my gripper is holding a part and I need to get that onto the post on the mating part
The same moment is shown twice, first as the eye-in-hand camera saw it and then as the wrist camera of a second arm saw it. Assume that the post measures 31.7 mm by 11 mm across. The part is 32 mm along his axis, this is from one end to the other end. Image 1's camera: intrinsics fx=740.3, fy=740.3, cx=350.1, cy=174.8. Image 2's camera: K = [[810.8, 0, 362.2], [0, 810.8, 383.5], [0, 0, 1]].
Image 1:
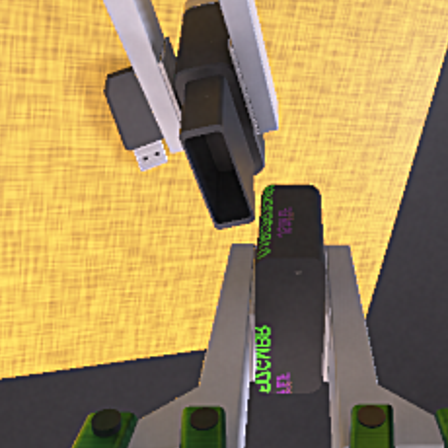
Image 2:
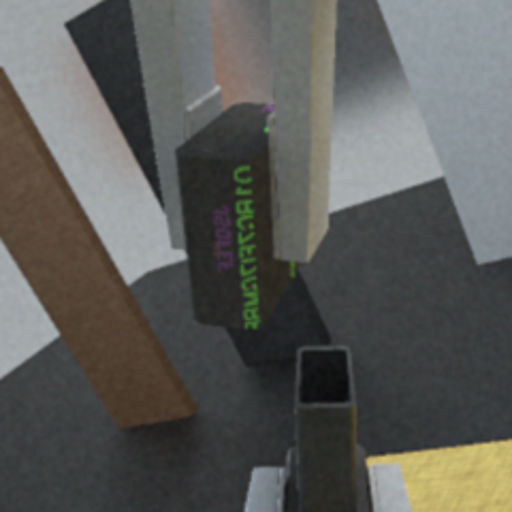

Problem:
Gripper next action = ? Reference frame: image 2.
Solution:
Tilt the part's tail end 11° away from the viewer, pivoting on its leading end. Twist it 14° anticlockwise, as seen from its tail end. Move the part 13.5 mm to the right and 15.1 mm toward the viewer. Then push it straight on.
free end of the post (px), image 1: [218, 179]
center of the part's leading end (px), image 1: [290, 246]
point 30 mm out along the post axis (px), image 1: [215, 263]
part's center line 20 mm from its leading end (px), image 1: [290, 294]
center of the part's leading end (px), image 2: [252, 286]
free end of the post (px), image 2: [324, 374]
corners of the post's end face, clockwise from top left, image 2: [297, 347], [349, 345], [356, 406], [294, 408]
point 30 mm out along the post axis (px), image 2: [320, 220]
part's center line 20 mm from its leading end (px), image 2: [246, 192]
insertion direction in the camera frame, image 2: [0.01, 0.92, 0.39]
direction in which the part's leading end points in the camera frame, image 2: [-0.02, 0.83, 0.55]
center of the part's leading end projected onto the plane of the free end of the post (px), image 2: [256, 350]
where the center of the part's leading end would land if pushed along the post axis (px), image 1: [288, 211]
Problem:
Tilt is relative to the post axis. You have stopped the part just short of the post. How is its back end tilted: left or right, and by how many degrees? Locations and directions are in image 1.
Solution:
Left, 3°
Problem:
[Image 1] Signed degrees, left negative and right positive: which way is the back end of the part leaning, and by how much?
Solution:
-3°
